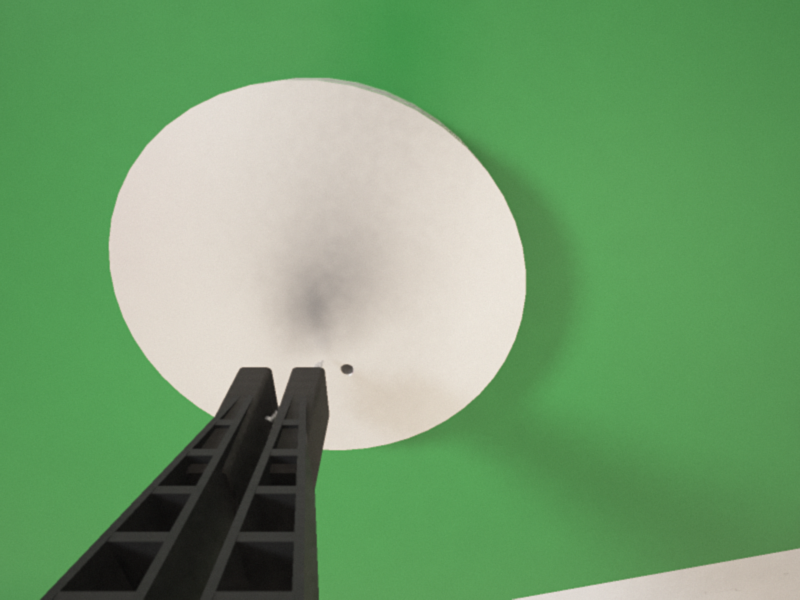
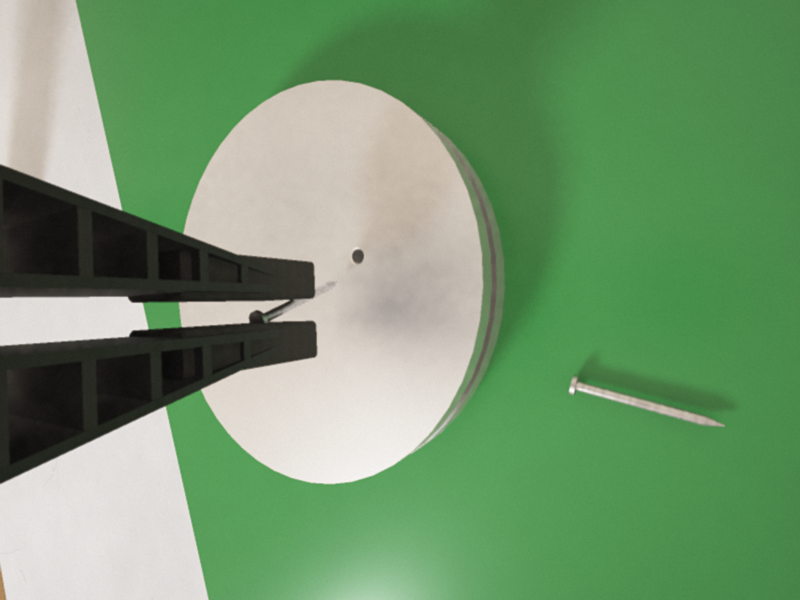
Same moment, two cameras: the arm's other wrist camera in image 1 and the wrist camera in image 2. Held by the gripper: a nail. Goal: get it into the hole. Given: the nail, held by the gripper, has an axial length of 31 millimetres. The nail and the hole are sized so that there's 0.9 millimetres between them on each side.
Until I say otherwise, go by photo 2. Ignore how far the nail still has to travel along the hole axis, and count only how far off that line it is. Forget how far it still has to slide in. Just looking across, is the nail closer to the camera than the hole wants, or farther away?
farther away

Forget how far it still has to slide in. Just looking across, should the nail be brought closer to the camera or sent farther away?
closer

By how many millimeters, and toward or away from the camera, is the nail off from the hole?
4.5 mm away from the camera.

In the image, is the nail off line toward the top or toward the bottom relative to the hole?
Toward the bottom

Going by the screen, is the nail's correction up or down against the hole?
The correction is up on the screen.

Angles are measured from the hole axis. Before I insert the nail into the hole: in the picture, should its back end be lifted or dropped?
Lifted

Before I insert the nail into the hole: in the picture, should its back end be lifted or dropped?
Lifted

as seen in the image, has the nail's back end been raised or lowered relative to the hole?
it's been lowered.
